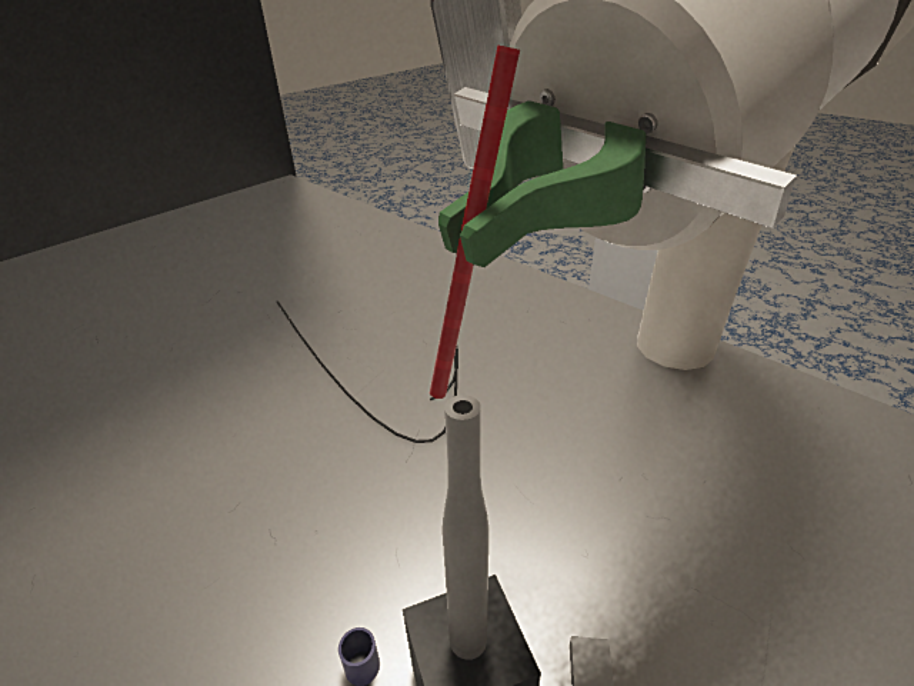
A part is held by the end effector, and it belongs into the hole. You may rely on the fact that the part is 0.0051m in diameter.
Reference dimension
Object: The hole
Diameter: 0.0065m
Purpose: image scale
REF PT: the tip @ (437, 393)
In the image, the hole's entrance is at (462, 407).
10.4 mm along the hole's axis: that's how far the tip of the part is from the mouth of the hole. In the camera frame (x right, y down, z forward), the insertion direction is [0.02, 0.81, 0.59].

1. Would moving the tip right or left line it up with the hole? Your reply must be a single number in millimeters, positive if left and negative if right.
-7.7
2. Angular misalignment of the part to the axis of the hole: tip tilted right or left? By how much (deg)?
left, 12.3°
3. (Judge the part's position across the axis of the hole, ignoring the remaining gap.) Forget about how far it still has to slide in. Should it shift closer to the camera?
No
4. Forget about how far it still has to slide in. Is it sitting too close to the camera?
Yes
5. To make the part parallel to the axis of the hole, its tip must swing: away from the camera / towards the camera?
away
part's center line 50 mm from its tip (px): (470, 235)
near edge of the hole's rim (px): (463, 414)
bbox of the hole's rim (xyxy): [452, 400, 472, 414]
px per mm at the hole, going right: 3.1
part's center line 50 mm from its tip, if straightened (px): (428, 241)
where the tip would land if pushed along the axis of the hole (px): (439, 418)
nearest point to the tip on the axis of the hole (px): (462, 382)
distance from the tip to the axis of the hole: 9.0 mm
